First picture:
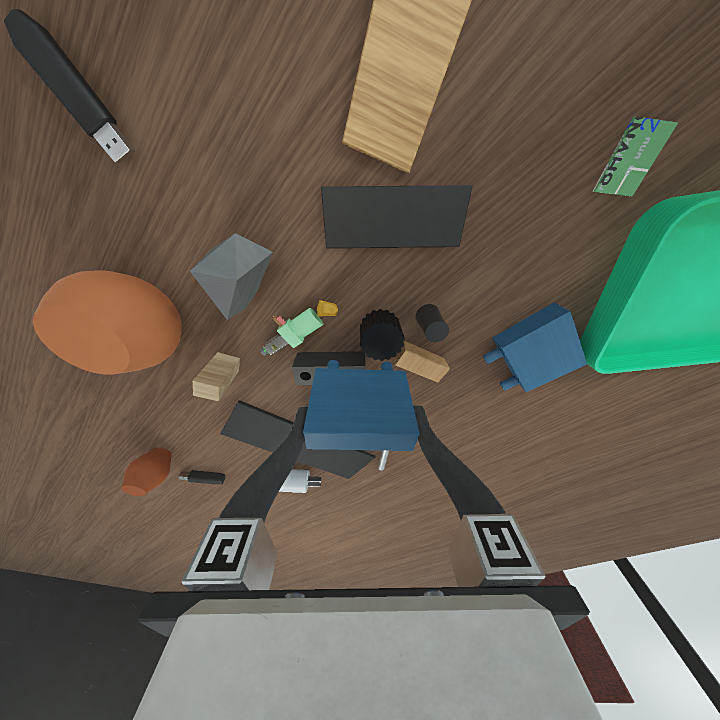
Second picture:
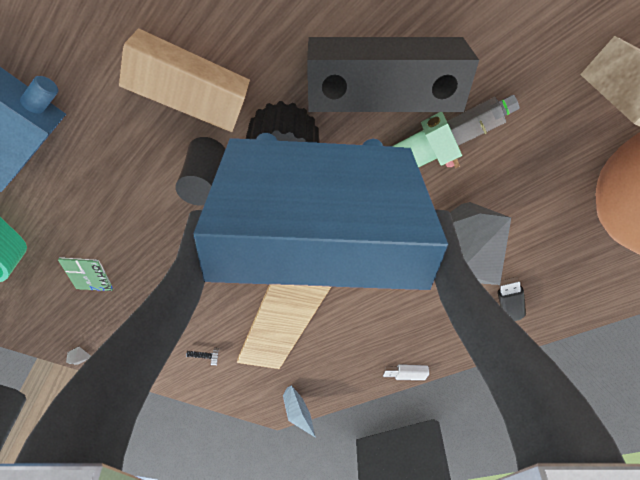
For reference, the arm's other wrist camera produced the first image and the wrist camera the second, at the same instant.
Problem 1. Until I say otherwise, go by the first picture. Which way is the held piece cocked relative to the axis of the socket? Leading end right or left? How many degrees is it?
0 degrees

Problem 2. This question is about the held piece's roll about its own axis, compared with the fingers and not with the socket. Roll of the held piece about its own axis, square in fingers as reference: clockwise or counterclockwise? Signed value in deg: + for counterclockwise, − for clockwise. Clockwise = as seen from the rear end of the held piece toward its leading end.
-3

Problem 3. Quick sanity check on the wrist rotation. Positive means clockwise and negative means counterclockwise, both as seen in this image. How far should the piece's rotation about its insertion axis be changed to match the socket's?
-3°

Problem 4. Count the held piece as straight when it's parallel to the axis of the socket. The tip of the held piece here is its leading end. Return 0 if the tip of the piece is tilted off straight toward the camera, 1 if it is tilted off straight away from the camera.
0

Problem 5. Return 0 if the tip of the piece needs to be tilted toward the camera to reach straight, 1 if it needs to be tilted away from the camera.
1

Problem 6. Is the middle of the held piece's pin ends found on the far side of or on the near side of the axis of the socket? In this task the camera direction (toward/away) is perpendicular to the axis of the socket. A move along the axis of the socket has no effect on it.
Near side

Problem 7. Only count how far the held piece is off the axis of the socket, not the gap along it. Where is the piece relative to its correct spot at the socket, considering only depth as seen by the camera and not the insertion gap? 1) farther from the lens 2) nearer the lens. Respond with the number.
2
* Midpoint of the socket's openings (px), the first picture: [329, 375]
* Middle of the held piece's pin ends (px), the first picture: [360, 364]
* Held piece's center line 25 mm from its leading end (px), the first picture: [360, 389]
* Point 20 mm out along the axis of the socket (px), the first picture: [327, 392]
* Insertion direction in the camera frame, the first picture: [-0.01, -0.58, 0.82]
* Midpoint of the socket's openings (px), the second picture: [389, 87]
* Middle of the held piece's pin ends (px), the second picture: [319, 145]
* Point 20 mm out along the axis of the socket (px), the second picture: [397, 115]
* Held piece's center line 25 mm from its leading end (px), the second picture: [319, 181]
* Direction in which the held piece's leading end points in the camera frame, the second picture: [0.00, -0.66, 0.75]
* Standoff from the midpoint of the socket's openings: 9.4 mm
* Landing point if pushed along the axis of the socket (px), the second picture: [319, 132]
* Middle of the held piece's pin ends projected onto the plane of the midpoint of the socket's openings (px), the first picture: [360, 357]
